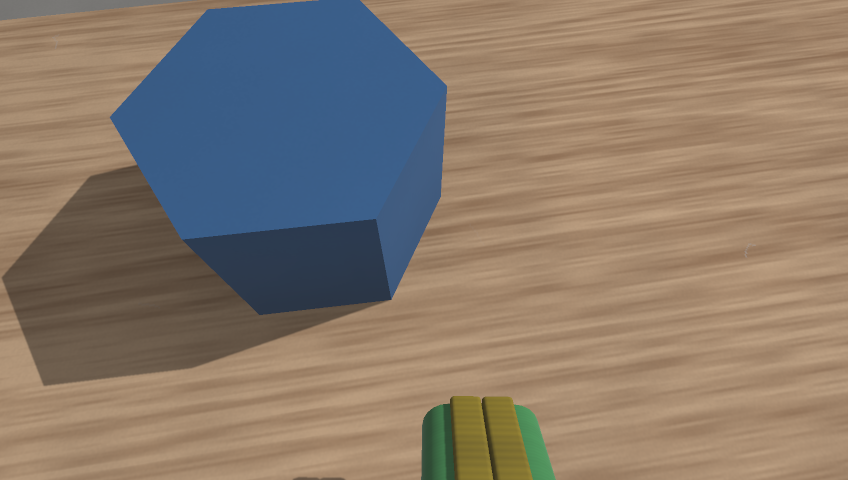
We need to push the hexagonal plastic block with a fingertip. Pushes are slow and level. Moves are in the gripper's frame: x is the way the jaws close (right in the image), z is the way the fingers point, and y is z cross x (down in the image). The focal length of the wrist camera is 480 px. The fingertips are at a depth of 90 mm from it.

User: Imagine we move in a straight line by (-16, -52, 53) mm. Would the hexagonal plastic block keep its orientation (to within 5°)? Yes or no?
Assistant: No
